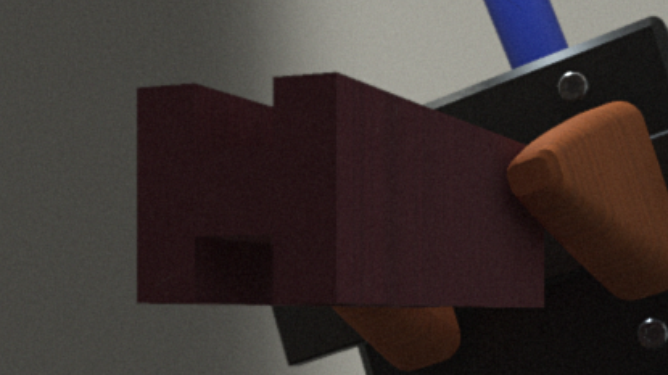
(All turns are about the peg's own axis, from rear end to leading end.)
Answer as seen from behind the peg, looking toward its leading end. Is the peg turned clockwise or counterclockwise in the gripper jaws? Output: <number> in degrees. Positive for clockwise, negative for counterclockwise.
-18

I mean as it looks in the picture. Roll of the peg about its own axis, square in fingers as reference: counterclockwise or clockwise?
Clockwise
